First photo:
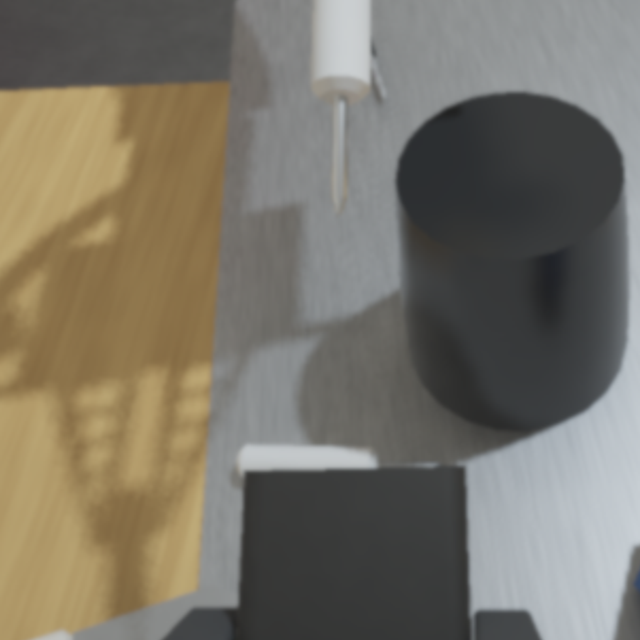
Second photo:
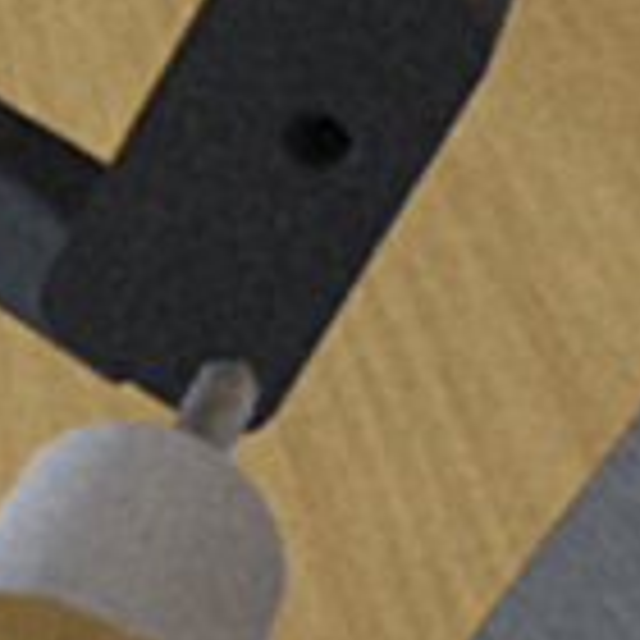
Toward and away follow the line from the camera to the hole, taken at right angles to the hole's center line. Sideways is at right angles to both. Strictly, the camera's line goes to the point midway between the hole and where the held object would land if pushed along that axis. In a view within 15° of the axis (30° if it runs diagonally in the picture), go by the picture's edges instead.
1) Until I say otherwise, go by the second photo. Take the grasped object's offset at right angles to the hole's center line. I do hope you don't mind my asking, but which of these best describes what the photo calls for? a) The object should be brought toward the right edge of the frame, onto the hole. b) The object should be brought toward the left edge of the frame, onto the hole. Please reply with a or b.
b
